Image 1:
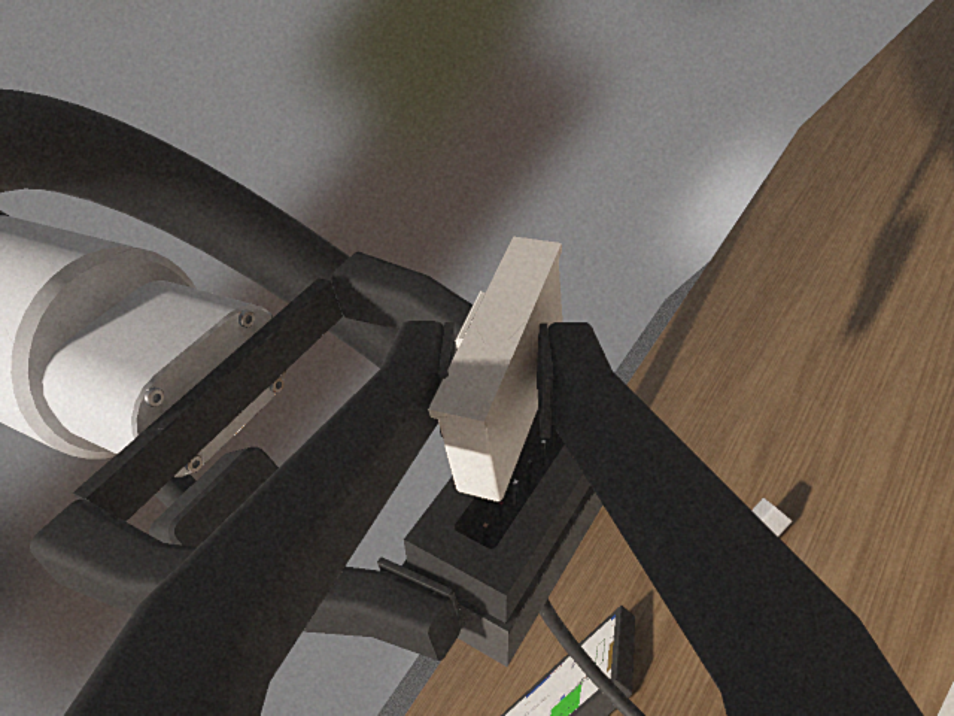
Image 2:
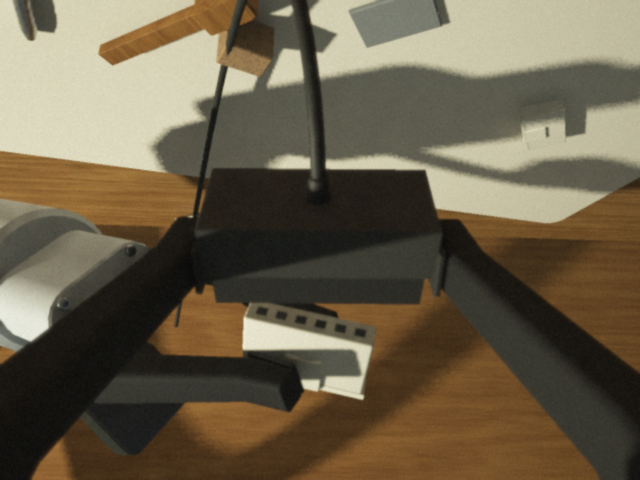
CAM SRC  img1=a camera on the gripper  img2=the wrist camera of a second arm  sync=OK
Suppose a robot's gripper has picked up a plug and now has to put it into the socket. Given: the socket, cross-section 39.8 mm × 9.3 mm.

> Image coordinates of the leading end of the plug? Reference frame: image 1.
(513, 409)
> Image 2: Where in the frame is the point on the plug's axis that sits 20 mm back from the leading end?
(304, 365)
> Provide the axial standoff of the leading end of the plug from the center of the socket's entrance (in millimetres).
18.9 mm
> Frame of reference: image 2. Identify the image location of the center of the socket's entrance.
(317, 273)
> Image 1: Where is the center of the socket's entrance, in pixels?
(523, 466)
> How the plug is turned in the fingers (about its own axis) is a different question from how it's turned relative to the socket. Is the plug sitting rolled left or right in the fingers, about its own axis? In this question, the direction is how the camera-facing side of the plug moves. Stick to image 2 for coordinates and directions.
right
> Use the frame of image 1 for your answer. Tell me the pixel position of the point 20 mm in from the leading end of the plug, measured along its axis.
(502, 337)
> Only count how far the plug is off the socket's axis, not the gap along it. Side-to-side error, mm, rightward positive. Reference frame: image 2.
-2.0 mm
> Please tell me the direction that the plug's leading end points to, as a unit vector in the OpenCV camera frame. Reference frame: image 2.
[0.11, -0.79, -0.60]
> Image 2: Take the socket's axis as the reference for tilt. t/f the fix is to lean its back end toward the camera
false
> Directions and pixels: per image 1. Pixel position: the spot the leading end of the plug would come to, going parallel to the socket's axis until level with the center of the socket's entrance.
(511, 470)
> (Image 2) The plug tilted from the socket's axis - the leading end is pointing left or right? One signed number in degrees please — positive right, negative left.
6.0
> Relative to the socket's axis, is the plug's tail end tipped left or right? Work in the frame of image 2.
left
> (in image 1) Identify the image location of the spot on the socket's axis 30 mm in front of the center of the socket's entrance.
(528, 365)
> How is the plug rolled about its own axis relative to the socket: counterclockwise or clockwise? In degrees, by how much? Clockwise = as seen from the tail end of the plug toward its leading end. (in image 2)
counterclockwise, 10.9°
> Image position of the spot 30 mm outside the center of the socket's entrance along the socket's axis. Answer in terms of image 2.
(317, 341)
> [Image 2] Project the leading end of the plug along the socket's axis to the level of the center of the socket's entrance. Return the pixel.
(310, 276)
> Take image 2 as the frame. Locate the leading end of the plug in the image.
(310, 321)
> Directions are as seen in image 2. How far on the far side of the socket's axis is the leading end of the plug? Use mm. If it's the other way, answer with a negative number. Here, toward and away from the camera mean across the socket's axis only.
-1.5
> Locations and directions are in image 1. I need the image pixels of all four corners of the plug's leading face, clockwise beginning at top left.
(524, 331), (565, 338), (501, 502), (455, 491)
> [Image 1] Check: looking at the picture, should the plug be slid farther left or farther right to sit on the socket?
Farther right
